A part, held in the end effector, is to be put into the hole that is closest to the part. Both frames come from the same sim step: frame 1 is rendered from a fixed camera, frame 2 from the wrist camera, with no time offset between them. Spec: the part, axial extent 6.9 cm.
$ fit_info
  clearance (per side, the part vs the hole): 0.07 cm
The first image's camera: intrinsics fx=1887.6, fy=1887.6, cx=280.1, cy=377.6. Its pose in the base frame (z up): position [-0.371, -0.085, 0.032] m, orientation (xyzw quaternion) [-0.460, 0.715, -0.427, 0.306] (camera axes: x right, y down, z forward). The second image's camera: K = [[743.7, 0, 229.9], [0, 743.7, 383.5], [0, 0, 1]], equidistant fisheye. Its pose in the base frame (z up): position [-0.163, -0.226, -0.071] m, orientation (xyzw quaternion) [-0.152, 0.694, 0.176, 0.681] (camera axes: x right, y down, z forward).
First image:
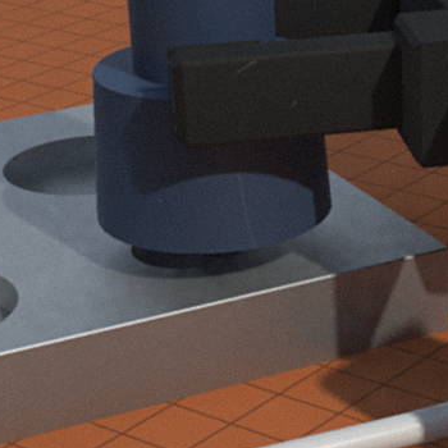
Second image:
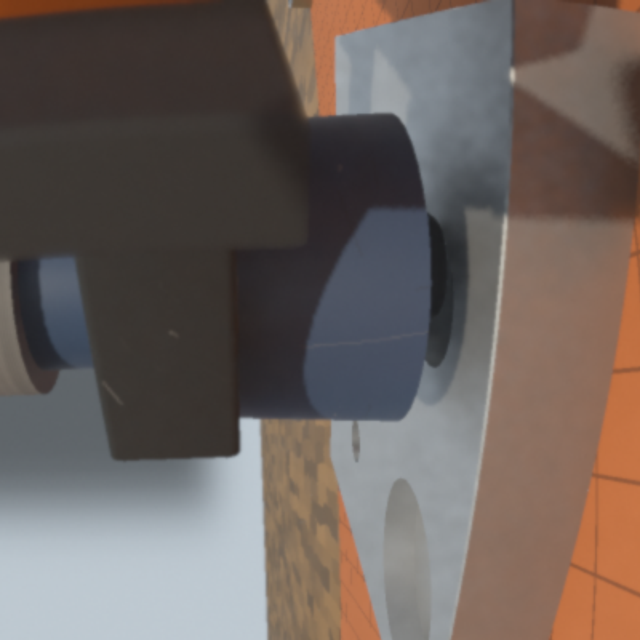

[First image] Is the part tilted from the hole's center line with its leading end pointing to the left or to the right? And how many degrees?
Right, 0.1 degrees
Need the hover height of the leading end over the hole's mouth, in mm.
0.8 mm
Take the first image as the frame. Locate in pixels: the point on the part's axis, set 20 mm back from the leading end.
(209, 137)
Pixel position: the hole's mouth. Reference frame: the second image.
(431, 295)
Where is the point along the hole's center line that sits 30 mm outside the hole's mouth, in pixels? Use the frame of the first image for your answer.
(176, 90)
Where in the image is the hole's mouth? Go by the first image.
(187, 246)
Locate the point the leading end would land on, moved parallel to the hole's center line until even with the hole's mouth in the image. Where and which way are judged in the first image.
(217, 244)
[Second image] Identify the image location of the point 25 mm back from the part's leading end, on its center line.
(255, 269)
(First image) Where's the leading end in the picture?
(216, 240)
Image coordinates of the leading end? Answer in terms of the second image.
(432, 266)
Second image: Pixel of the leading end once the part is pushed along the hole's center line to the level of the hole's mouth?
(437, 266)
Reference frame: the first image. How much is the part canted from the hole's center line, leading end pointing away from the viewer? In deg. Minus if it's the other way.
-0.2
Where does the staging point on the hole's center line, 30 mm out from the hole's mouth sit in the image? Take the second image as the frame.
(225, 301)
